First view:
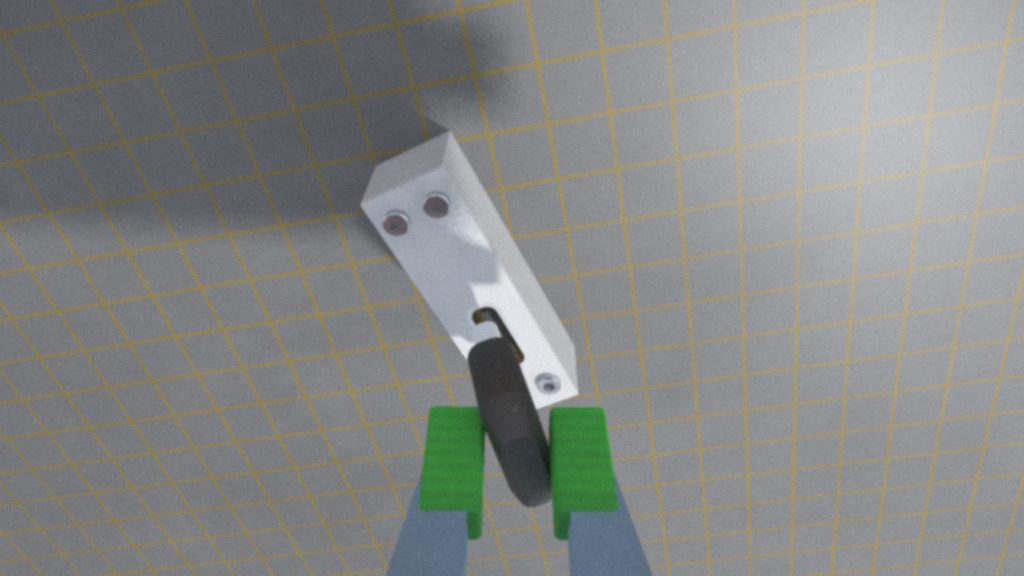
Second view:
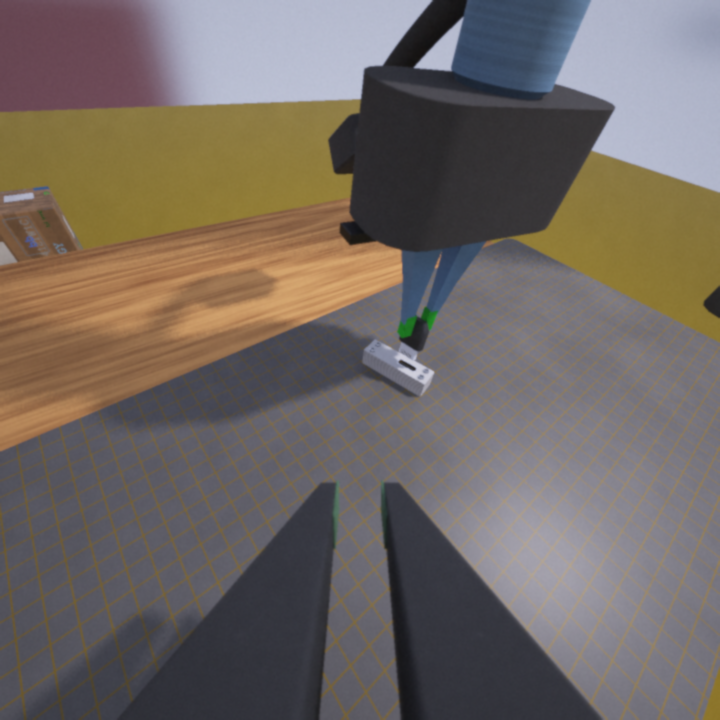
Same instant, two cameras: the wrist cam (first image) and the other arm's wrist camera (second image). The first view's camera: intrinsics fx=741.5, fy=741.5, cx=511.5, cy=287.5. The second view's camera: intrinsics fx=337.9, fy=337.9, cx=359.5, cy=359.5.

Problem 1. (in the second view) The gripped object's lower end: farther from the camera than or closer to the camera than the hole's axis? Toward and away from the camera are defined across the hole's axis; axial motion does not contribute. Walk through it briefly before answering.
The second view: leading end at (406, 355), hole at (407, 365)
The first view: leading end at (494, 355), hole at (498, 337)
Let g be the gap along the axis, d the offset away from the second view's camera, and s the offset to the right in the second view
s ≈ -2.3 mm
In the second view it looks 7.4 mm out along the axis: 0.69 g + 0.72 d = 7.4
In the first view it looks 3.3 mm out along the axis: 0.62 g - 0.59 d + 0.52 s = 3.3
Solving: g = 8.9 mm, d = 1.7 mm
Answer: farther
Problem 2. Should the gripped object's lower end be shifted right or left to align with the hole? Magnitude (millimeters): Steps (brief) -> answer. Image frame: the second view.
Leading end at (406, 355), hole at (407, 365)
Gap along the axis ≈ 8.9 mm
Pushed straight in, it lands at (404, 363)
Its miss has a component of 3.0 px left
Scale that way ≈ 1.28 px/mm
Offset = 3.0 / 1.28 = 2.3 mm
Answer: 2.3 mm right
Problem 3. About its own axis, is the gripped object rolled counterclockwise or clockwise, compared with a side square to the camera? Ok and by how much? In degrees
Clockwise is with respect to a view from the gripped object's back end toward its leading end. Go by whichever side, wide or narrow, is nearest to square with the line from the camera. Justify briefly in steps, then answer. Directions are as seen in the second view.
Across its leading end, its midline runs from (399, 350) to (414, 360)
Square to the camera, that would run from (397, 352) to (416, 358)
So it's rolled about 28° clockwise
Answer: 28 deg clockwise
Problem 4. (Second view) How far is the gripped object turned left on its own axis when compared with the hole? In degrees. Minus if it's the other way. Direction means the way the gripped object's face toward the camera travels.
10
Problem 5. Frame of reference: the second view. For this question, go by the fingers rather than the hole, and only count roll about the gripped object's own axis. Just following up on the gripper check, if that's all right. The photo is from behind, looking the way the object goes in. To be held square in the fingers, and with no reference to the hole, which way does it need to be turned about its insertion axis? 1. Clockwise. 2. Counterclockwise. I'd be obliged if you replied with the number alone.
1
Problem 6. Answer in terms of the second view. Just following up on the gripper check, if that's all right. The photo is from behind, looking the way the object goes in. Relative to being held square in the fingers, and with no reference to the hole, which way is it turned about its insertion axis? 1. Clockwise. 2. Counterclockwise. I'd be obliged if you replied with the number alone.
2
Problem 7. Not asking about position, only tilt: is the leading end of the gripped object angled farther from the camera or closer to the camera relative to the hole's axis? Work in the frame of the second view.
closer
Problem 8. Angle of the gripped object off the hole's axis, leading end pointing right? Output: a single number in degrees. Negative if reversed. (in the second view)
-3
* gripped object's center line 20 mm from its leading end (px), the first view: (513, 422)
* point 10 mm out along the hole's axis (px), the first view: (496, 371)
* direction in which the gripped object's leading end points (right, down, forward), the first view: [-0.17, -0.45, 0.88]
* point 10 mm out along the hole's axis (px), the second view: (409, 356)
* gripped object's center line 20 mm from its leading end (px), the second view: (414, 333)
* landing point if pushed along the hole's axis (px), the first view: (496, 325)
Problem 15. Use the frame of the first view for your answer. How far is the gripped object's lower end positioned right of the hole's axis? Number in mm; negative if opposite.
-0.6
